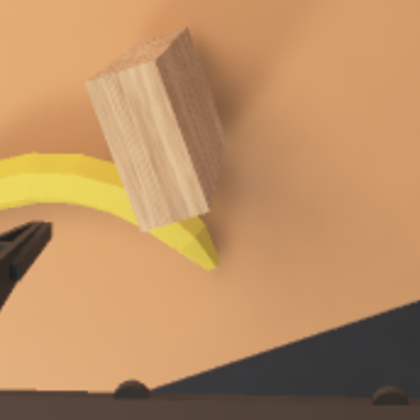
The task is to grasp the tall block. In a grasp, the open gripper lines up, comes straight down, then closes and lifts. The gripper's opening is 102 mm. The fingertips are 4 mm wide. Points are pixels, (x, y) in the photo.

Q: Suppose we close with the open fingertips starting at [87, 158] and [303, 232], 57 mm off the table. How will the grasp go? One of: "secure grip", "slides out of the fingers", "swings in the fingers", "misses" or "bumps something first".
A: slides out of the fingers
